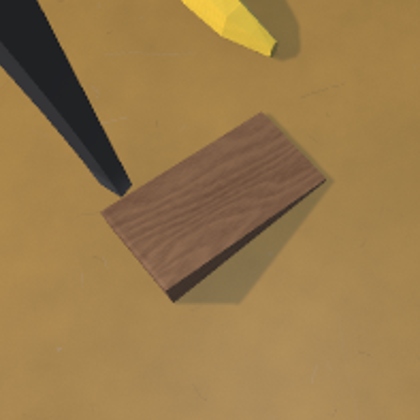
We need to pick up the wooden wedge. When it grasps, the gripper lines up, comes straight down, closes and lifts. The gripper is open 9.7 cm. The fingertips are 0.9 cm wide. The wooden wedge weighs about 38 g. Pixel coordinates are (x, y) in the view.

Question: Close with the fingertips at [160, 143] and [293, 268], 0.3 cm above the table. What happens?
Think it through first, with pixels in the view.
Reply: Way in: clear.
The fingers overlap it by 1.0 cm from their tips.
Width at the pads: 5.1 cm
Once gripped, the pads press on it about 5° from head-on.
Weight: about 38 g
Center of mass: [198, 213], 1.4 cm horizontally from the middle of where it's gripped
The pads can hold that.
Answer: It's held firmly, and lifts cleanly.
